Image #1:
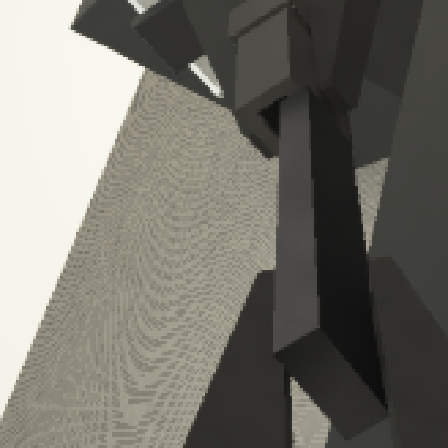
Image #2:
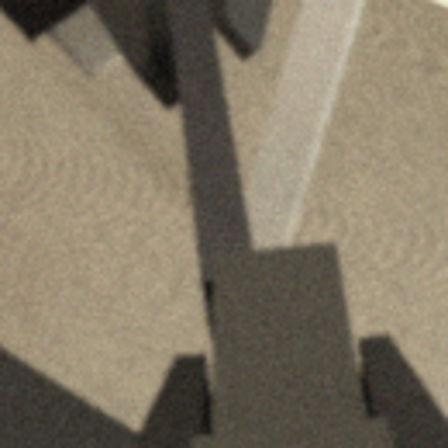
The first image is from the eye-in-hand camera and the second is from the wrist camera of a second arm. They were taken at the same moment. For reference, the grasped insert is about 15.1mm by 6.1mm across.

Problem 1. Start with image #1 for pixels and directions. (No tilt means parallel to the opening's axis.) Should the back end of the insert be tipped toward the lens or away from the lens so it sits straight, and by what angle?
Away from the lens, 11°

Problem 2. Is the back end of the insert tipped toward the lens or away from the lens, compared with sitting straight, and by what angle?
Toward the lens, 11°

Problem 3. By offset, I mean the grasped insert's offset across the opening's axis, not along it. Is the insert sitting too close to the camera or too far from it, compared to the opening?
Too close

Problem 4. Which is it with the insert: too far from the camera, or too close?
Too close to the camera, 2.6 mm.

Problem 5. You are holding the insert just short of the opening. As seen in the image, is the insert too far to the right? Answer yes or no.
Yes

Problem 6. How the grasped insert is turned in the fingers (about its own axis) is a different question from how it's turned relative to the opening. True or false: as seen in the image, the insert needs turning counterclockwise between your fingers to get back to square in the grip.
False

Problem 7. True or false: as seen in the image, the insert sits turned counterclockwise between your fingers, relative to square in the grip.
True

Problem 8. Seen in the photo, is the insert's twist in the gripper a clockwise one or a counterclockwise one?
It's a counterclockwise twist.
